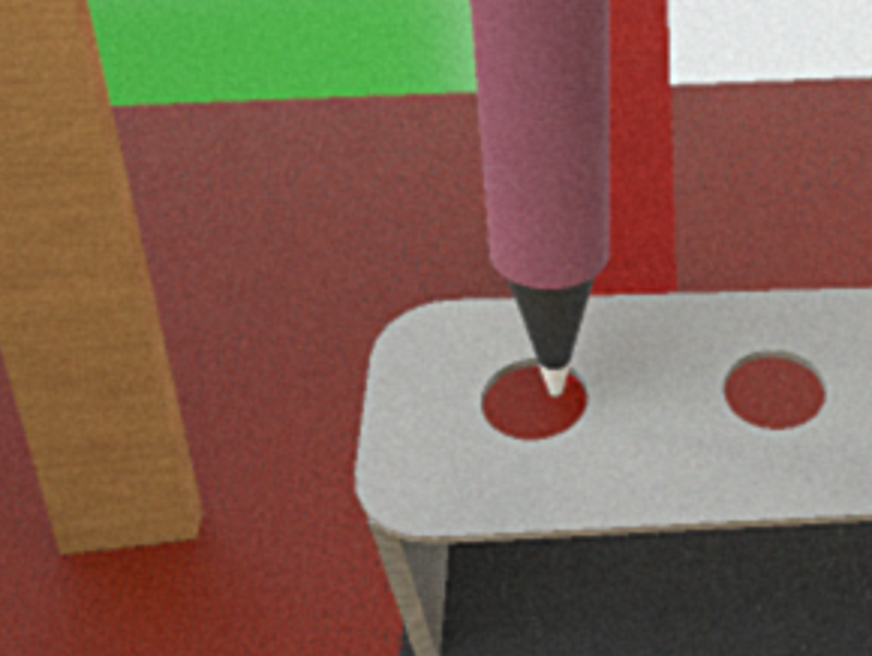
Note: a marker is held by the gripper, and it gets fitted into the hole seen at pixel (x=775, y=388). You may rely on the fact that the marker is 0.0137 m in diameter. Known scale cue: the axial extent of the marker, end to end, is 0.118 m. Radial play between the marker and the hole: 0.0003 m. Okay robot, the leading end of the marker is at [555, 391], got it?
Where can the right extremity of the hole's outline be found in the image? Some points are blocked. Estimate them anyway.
[826, 388]
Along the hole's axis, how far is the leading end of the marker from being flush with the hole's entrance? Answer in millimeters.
5.0 mm
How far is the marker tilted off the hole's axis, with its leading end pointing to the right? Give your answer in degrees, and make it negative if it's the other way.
-2
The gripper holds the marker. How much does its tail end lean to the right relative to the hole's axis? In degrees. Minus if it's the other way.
2
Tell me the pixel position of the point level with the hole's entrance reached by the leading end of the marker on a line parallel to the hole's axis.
[558, 415]
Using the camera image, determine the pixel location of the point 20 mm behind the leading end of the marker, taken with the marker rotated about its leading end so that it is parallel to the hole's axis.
[542, 283]
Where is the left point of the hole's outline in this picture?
[723, 389]
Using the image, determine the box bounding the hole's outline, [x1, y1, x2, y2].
[723, 350, 826, 429]
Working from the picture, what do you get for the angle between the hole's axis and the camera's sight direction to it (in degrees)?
40°
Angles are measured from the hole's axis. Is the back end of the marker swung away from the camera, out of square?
Yes
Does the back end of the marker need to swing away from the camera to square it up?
No
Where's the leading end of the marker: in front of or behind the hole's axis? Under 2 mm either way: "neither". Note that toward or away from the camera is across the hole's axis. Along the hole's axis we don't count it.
in front
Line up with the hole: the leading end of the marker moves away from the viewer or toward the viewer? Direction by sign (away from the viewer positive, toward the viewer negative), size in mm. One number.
4.2
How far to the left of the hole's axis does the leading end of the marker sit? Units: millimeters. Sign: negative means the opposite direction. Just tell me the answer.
29.0
